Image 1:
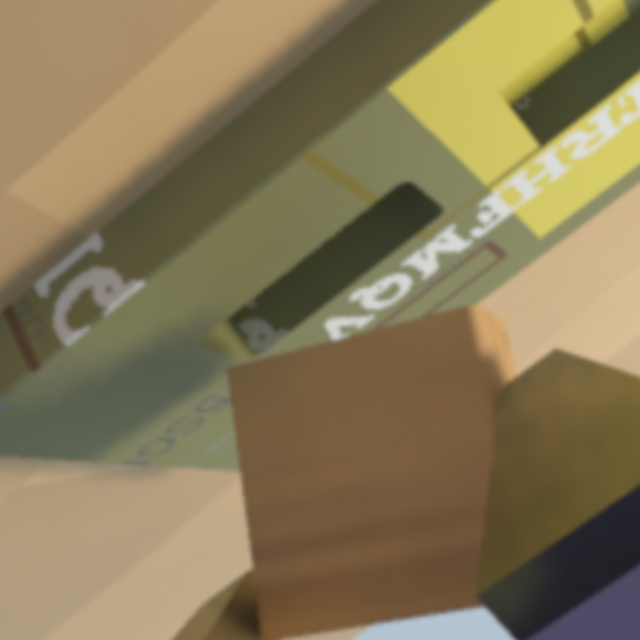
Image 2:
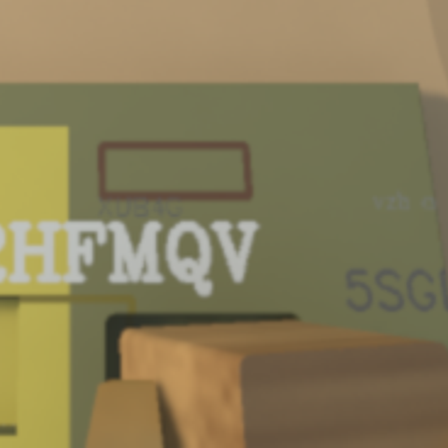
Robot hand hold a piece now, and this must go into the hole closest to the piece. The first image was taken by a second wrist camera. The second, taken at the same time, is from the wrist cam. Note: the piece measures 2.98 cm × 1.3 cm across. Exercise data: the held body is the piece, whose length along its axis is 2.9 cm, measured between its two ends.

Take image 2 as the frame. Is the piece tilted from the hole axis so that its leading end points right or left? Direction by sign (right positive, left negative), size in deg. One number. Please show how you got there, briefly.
Leading end at (217,376)
20 mm back along its center line: (306,400)
If it were straight, that would be at (244,407)
The difference has a component of 64.4 px right
At about 8.35 px/mm, that's 64.4 / 8.35 = 7.7 mm
Its back end leans asin(7.7 / 20) = 23° that way, so its leading end points left
Answer: -23

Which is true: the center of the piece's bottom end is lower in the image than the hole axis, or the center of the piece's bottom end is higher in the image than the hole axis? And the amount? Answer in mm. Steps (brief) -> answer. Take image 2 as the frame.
Leading end at (217,376), hole at (206,364)
Gap along the axis ≈ 9.9 mm
Pushed straight in, it lands at (206,364)
Its miss has a component of 0.1 px down in the image
Scale that way ≈ 7.57 px/mm
Offset = 0.1 / 7.57 = 0.0 mm
Answer: 0.0 mm

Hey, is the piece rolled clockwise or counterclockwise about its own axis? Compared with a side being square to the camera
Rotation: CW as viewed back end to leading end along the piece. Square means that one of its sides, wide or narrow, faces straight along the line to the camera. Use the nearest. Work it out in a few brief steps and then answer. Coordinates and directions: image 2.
Across its leading end, its midline runs from (214,324) to (220,430)
Square to the camera, that would run from (224,325) to (210,429)
So it's rolled about 15° counterclockwise
Answer: Counterclockwise

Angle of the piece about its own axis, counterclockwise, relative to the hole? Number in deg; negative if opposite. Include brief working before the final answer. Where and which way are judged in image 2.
Across its leading end, its midline runs from (214,324) to (220,430)
Matched to the hole, that would run from (214,324) to (220,430)
So it's rolled about 0°
Answer: 0

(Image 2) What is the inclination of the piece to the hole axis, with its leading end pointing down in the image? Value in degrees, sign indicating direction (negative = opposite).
1
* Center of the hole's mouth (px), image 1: (324,275)
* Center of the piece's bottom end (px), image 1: (366,345)
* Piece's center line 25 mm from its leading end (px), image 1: (405,575)
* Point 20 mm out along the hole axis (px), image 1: (413,419)
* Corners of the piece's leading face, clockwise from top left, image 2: (120,329), (299,319), (309,421), (123,440)
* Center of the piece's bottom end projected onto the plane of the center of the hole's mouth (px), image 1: (323,276)

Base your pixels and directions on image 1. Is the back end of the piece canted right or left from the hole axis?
Left

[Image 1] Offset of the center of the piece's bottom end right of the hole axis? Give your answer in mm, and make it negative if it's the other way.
-0.1
